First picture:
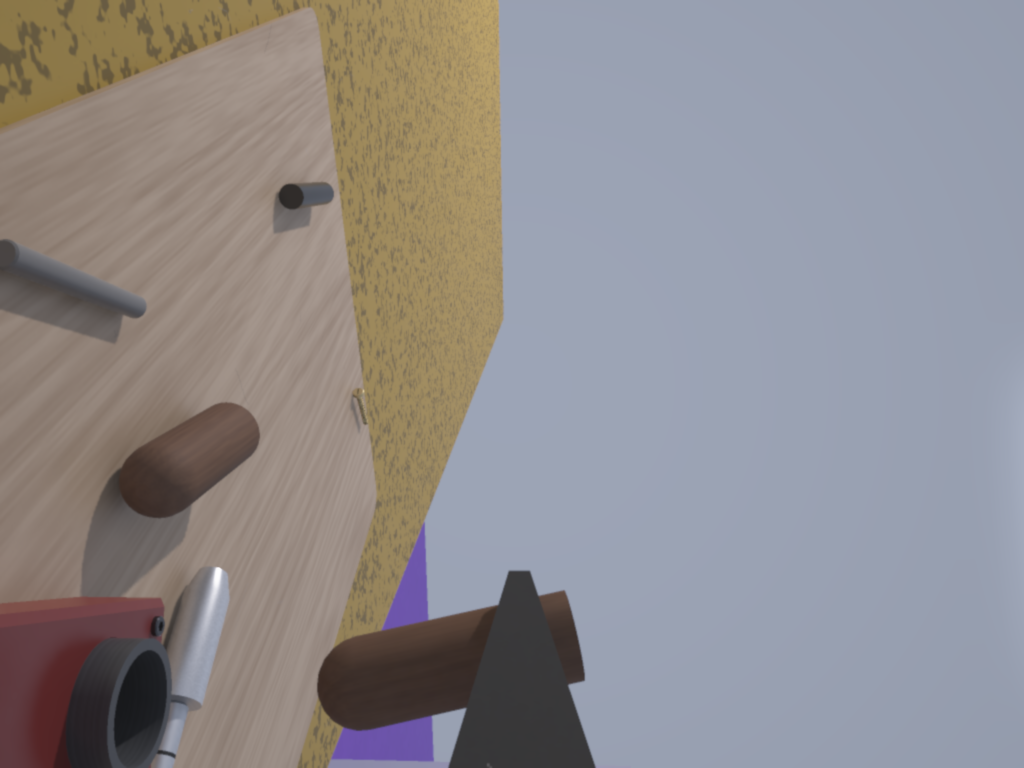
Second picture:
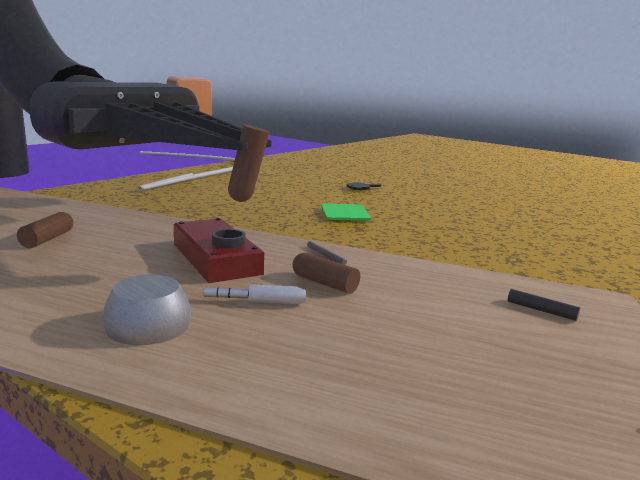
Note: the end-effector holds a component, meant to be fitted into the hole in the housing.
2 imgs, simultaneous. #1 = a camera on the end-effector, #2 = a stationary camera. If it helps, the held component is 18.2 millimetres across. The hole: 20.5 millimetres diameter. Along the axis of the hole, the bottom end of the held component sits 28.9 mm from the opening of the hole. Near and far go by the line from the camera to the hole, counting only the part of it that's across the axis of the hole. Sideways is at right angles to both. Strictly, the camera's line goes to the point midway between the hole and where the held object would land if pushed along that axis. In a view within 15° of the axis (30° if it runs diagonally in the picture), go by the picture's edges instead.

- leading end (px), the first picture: (319, 692)
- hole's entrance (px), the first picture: (142, 707)
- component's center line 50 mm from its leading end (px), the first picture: (562, 637)
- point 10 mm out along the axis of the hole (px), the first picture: (195, 709)
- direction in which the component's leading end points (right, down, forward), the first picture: [-0.98, 0.20, -0.06]
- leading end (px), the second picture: (238, 200)
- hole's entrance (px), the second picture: (228, 233)
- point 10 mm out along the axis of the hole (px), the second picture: (228, 220)
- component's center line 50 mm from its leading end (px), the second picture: (255, 131)
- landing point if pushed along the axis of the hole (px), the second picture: (237, 239)
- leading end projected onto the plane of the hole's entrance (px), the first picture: (177, 689)

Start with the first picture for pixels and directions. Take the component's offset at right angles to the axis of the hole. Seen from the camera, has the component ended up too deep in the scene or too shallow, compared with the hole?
Too deep

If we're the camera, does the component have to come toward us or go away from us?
toward us

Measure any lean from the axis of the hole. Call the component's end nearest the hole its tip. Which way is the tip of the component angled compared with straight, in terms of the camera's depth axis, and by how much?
Toward the camera, 2°

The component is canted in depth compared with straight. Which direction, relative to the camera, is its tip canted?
Toward the camera

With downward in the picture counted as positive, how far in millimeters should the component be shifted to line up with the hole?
+3.5 mm

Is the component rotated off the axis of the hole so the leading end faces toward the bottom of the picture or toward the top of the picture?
down

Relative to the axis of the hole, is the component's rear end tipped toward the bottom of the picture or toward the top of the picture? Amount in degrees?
up, 13°

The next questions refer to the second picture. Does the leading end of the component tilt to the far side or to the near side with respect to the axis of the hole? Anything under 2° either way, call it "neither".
neither
